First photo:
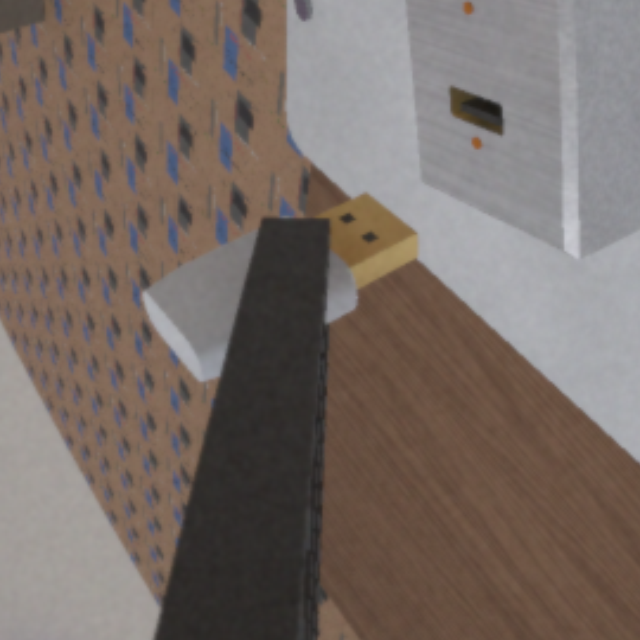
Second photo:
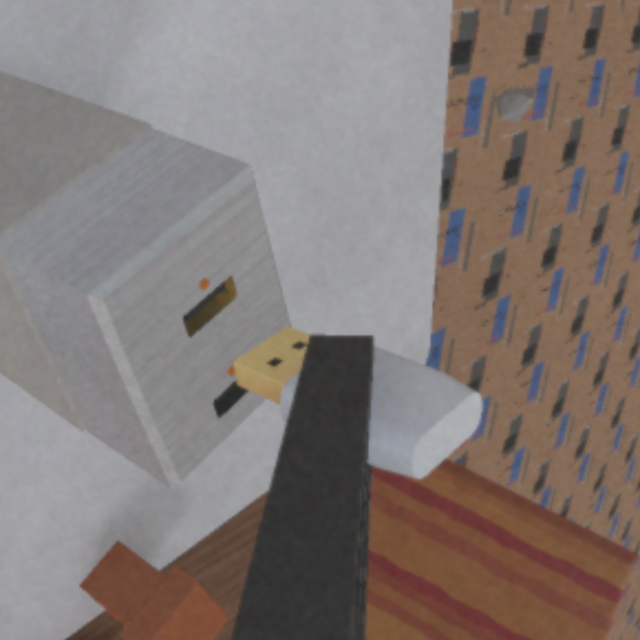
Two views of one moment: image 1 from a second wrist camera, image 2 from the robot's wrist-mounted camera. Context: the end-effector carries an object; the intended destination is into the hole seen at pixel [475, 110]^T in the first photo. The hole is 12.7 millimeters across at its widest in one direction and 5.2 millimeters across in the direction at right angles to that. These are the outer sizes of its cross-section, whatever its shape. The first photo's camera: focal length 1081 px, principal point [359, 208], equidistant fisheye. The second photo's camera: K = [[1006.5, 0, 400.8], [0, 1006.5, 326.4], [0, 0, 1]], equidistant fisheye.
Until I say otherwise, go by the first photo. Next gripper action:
Swing the object's rear end 4.6 deg toward the top of the picture and 2.7 deg nearer to the camera, pivoting on its tip. Roll it 11.1 deg anticlockwise, as seen from its rear end. Shift the object 11.1 mm toward the top of the picture and 3.8 mm further from the camera. Then slide it straight in.
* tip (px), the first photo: [392, 223]
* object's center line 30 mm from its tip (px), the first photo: [206, 318]
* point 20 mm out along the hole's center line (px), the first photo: [369, 148]
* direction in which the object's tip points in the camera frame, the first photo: [0.81, -0.40, 0.42]
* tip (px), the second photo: [262, 354]
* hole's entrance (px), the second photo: [210, 306]
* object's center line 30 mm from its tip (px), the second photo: [417, 421]
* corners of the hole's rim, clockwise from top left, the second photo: [181, 317], [232, 274], [238, 296], [189, 339]
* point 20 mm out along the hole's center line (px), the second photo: [294, 348]
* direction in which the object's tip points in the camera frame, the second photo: [-0.78, -0.29, 0.55]
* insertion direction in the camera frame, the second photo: [-0.79, -0.36, 0.49]
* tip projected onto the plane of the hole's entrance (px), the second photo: [164, 303]
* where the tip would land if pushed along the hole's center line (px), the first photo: [515, 173]
